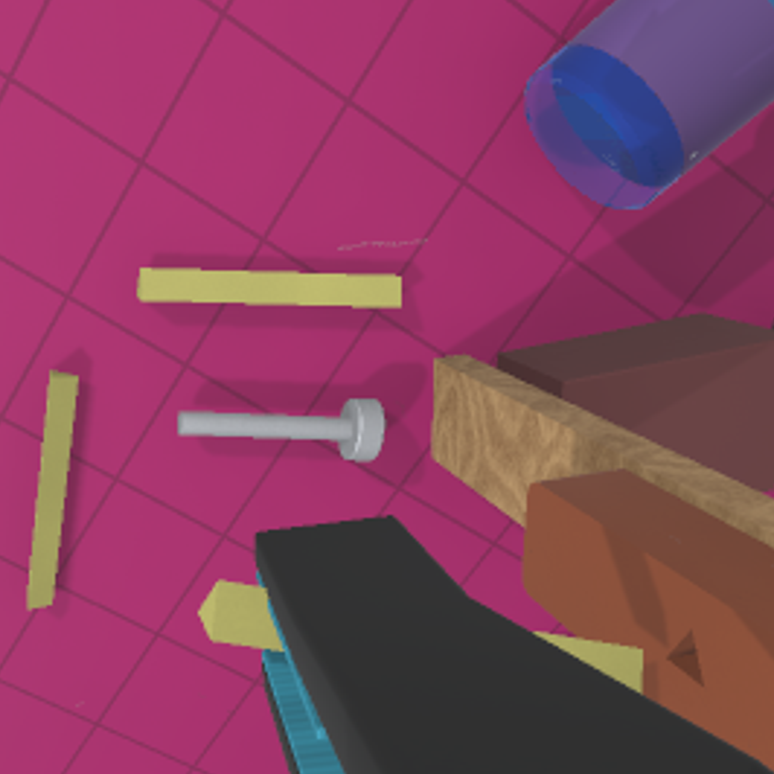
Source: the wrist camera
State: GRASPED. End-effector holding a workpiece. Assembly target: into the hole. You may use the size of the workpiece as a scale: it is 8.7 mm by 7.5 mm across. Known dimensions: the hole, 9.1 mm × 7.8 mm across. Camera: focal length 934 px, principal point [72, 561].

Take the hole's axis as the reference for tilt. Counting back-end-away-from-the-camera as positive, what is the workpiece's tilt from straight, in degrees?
-14 degrees

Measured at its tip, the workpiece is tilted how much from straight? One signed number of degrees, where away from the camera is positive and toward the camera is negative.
+14°

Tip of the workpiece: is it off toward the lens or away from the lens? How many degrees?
Away from the lens, 14°

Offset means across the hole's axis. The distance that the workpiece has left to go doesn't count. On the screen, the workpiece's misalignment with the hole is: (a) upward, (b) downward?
(b) downward

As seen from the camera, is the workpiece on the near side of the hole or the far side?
far

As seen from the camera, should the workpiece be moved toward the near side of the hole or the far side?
near

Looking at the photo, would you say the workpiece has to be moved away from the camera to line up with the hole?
No

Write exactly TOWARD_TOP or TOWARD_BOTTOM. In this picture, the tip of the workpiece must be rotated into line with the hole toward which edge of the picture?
TOWARD_TOP

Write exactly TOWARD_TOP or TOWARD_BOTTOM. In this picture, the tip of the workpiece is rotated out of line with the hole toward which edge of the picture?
TOWARD_BOTTOM
